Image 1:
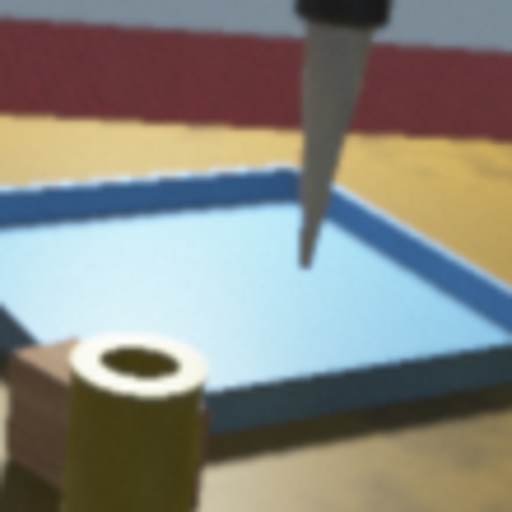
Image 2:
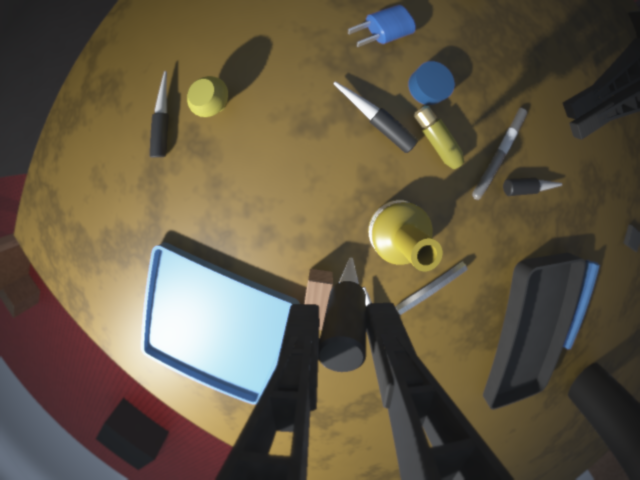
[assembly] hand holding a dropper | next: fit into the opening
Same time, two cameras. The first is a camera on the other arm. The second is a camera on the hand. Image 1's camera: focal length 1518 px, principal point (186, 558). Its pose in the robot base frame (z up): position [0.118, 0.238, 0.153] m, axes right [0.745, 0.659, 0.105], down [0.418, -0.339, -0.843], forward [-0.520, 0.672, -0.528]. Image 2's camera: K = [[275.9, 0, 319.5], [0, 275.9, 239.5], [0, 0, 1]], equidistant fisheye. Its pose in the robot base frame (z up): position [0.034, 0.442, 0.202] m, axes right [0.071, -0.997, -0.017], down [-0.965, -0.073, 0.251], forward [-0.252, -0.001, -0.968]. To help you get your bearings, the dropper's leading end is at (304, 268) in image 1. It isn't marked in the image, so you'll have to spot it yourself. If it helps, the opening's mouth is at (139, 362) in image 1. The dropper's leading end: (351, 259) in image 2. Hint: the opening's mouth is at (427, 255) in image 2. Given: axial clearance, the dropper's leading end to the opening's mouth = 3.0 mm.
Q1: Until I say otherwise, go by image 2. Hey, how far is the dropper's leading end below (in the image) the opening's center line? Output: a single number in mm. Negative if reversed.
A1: 1.2
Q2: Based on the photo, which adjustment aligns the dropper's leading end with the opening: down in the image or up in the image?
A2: Up
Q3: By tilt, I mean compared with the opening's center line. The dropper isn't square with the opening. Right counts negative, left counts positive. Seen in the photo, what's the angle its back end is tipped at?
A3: 7°
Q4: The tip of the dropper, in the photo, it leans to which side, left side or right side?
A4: right
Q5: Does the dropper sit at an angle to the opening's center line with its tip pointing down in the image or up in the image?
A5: Up
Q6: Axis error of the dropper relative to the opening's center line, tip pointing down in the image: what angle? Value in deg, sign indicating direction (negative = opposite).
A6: -5
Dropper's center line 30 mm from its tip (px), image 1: (333, 69)
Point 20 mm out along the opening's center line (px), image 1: (153, 222)
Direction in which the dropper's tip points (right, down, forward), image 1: [-0.11, 0.91, 0.40]
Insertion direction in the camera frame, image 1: [-0.11, 0.84, 0.53]
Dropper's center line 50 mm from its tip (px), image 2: (345, 315)
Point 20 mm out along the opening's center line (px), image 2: (441, 267)
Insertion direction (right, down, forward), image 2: [0.02, -0.25, 0.97]
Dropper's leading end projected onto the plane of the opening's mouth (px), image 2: (350, 257)
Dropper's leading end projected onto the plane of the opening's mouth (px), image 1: (301, 286)
